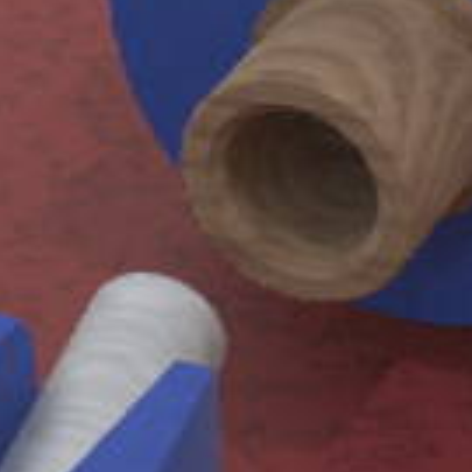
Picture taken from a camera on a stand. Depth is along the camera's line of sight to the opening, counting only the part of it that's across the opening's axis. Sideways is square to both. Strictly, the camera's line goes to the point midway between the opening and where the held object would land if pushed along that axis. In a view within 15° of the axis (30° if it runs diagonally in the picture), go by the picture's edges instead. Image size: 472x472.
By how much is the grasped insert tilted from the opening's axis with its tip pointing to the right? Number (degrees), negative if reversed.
-9

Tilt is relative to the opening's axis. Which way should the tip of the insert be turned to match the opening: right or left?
Right

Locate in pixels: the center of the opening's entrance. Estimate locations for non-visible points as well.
[294, 192]

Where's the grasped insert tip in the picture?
[157, 332]

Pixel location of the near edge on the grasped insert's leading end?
[193, 290]

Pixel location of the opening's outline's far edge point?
[251, 241]

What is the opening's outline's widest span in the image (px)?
171 px

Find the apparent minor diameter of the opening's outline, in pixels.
132 px

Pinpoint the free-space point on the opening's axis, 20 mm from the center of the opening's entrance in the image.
[187, 315]

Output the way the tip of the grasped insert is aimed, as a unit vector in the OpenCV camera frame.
[0.32, -0.48, 0.82]

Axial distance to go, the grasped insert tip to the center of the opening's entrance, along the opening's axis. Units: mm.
24.8 mm

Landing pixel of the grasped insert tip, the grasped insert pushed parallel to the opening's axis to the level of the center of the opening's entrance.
[292, 178]

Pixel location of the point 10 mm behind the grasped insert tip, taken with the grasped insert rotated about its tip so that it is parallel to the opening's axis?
[94, 404]
